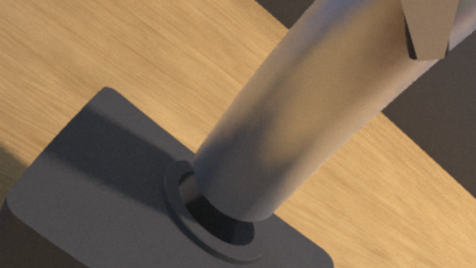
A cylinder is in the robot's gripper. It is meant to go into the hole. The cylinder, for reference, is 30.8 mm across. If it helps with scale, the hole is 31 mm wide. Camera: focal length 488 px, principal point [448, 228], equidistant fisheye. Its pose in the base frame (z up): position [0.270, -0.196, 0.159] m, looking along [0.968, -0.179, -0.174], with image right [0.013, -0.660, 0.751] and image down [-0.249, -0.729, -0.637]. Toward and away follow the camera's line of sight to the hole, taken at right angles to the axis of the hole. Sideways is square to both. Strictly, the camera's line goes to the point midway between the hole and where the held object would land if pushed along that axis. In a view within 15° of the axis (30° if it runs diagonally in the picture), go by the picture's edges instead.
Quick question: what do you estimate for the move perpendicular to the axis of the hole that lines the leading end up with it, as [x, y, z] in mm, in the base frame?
[1.3, -1.1, 0.0]

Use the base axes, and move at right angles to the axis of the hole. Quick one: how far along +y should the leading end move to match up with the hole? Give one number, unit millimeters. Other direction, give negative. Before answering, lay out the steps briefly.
Move toward the bottom of the picture ≈ 1.3 mm, along [0.20, -0.98, 0.00]
Move to the far side ≈ 1.0 mm, along [0.98, 0.20, 0.00]
y: 1.3 × -0.98 + 1.0 × 0.2 = -1.1 mm
=> -1.1

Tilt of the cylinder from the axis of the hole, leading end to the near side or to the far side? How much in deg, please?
20° to the far side

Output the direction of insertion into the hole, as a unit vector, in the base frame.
[0.00, 0.00, -1.00]

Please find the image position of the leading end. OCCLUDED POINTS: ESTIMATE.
[235, 181]

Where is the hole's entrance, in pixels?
[217, 207]

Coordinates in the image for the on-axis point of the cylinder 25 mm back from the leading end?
[278, 131]

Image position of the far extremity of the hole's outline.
[231, 191]

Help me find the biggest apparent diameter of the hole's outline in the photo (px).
96

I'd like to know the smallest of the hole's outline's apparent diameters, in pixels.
46

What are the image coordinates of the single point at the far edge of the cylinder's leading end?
[254, 160]

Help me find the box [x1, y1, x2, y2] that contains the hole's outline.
[178, 171, 254, 245]

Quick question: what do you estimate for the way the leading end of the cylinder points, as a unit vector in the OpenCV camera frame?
[-0.73, 0.49, 0.48]

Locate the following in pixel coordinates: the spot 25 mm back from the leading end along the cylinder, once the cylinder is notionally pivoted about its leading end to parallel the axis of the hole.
[289, 123]

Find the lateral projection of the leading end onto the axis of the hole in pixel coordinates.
[239, 183]

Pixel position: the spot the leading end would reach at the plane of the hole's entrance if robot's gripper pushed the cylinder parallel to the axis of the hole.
[213, 205]

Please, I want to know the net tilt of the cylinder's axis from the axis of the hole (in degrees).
20
